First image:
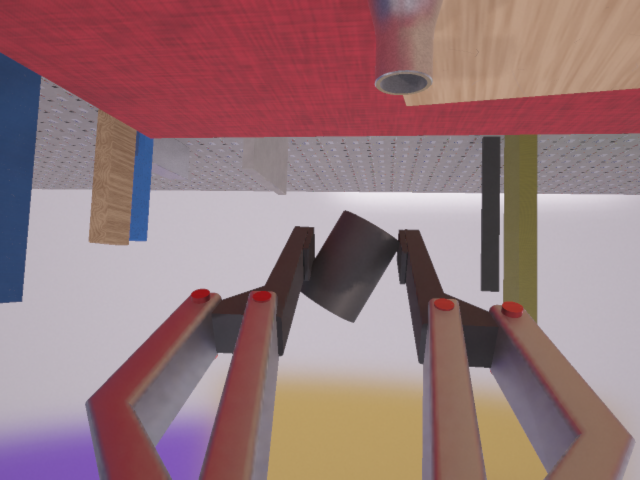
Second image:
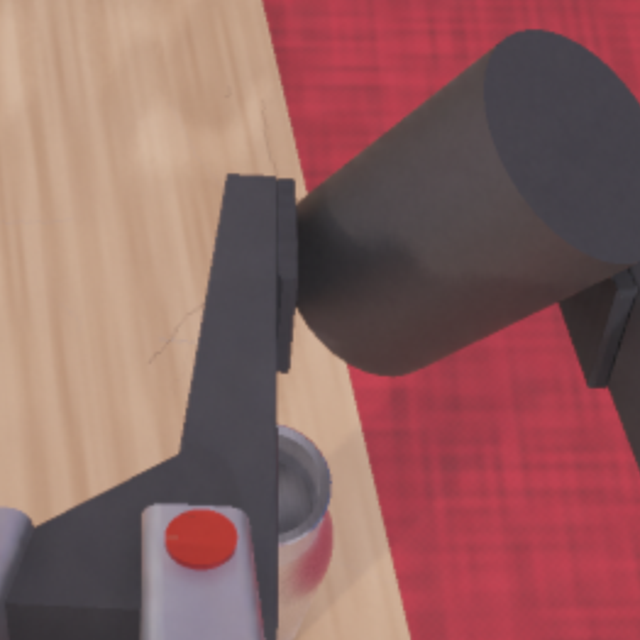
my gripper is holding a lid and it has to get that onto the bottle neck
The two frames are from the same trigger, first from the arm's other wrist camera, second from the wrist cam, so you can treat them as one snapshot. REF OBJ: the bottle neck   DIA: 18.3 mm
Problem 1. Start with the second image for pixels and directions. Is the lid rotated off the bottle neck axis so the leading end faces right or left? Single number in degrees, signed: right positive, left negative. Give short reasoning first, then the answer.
Leading end at (367, 278)
30 mm back along its center line: (577, 146)
If it were straight, that would be at (416, 116)
The difference has a component of 170.1 px right
At about 11.99 px/mm, that's 170.1 / 11.99 = 14.2 mm
Its rear end leans asin(14.2 / 30) = 28° that way, so its leading end points left
Answer: -28
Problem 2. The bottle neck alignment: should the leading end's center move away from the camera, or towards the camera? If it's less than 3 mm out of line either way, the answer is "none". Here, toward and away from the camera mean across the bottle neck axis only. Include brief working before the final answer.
The second image: leading end at (367, 278), bottle neck at (267, 483)
The first image: leading end at (372, 226), bottle neck at (403, 84)
Let g be the gap along the axis, d the offset away from the second image's camera, and s the offset to the right in the second image
s ≈ 6.0 mm
In the second image it looks 23.4 mm out along the axis: 0.28 g + 0.96 d - 0.07 s = 23.4
In the first image it looks 45.2 mm out along the axis: 0.92 g + 0.38 d - 0.11 s = 45.2
Solving: g = 45.0 mm, d = 11.7 mm
Answer: Towards
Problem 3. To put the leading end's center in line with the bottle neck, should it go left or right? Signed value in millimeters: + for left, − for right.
+6.0
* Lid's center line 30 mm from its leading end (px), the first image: (326, 303)
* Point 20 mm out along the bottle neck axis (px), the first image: (401, 145)
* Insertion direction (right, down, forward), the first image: [0.04, -1.00, 0.07]
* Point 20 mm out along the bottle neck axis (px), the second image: (275, 439)
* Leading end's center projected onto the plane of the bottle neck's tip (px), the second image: (326, 417)
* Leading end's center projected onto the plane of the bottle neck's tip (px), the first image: (376, 96)
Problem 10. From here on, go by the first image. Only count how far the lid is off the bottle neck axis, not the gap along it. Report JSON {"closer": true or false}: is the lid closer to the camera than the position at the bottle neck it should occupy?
{"closer": false}
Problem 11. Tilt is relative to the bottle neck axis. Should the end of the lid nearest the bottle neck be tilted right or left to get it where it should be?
left
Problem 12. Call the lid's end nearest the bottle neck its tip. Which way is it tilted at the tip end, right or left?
right
